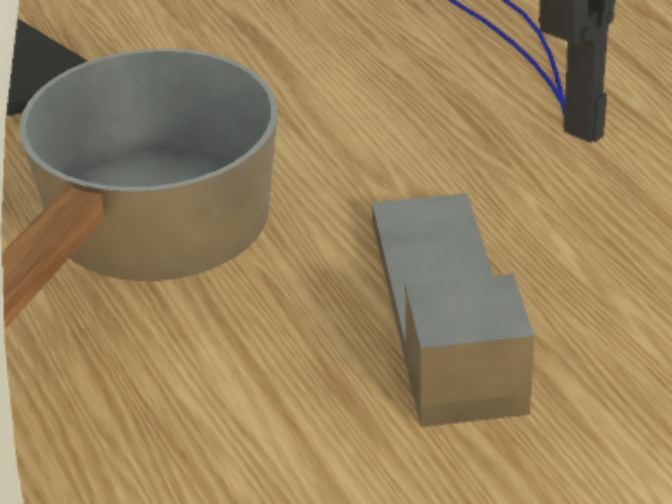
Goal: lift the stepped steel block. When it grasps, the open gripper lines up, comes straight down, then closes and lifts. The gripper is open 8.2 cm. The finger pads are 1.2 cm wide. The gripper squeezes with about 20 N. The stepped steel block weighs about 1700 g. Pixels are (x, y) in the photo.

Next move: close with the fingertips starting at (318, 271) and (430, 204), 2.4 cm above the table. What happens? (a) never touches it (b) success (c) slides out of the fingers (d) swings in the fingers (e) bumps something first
a
